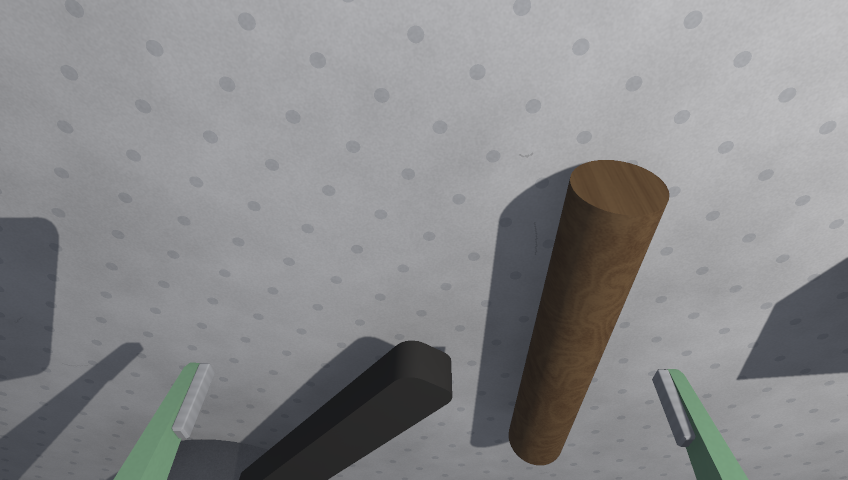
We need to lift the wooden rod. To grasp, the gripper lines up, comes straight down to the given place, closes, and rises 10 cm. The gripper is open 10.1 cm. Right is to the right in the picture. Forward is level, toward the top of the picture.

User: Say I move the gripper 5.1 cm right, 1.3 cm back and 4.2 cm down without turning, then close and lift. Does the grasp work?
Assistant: Yes.

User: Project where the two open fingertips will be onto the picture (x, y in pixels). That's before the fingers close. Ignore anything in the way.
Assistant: (432, 278) and (758, 281)

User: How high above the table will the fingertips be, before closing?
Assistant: 1.1 cm

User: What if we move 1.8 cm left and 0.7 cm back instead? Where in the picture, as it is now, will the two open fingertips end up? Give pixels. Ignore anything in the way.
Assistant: (147, 382) and (566, 388)

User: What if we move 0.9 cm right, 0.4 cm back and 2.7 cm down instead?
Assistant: (284, 290) and (649, 294)

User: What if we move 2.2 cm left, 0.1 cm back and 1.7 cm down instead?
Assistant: (153, 311) and (543, 316)

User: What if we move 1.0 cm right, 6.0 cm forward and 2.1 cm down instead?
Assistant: (207, 78) and (782, 79)
